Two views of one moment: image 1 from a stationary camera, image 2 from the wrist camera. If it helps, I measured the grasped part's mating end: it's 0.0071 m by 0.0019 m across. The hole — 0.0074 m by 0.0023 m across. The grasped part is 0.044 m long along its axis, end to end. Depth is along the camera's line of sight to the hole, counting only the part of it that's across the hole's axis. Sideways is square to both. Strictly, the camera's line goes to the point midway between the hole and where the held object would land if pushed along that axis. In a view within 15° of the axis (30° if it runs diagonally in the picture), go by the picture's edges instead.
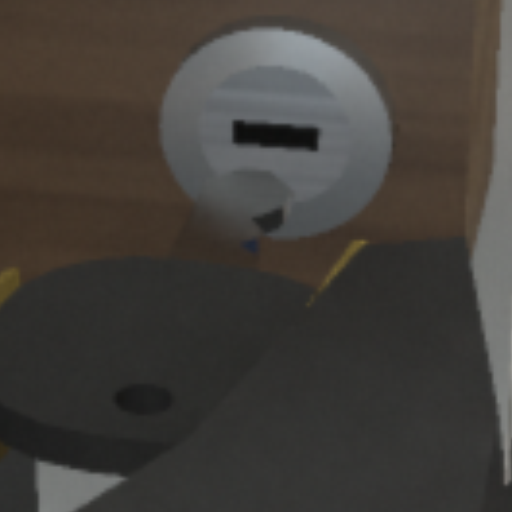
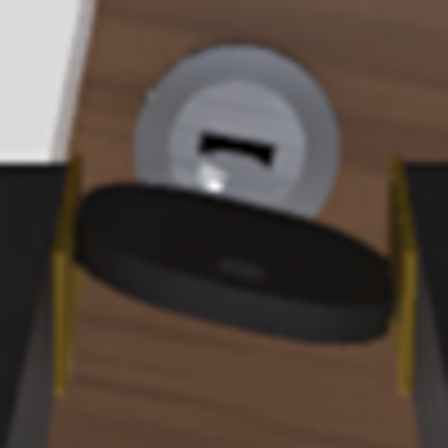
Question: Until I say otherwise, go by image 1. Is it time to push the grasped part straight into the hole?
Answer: Not yet. Turn the grasped part 3° anticlockwise, as seen from its rear end. Then slide it straight in.

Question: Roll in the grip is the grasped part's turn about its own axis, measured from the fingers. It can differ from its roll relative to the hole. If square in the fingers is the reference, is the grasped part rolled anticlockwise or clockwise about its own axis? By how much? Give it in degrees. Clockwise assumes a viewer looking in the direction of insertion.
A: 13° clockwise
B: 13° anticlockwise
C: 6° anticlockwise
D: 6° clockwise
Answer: A

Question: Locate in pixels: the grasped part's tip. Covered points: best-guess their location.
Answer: [257, 180]

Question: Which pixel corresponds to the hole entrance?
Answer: [275, 135]

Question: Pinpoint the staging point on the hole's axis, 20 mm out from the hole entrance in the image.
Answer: [227, 247]

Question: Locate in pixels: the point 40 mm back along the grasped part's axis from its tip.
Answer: [137, 429]

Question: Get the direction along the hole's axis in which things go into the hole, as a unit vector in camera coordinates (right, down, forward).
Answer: [0.03, -0.37, 0.93]

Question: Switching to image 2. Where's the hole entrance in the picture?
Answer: [236, 149]

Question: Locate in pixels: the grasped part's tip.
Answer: [236, 165]

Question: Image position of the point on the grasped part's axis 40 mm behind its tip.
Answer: [235, 293]

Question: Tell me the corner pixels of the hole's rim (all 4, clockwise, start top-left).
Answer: [201, 130], [276, 144], [272, 167], [196, 153]

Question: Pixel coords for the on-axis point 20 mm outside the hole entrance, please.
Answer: [236, 193]

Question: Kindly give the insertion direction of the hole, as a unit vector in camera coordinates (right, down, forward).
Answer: [-0.03, 0.02, 1.00]

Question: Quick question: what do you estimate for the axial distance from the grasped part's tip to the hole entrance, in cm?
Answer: 0.83 cm

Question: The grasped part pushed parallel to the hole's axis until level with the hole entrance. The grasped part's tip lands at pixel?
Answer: [236, 148]

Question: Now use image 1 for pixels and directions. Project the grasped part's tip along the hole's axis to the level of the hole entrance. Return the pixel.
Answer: [275, 136]
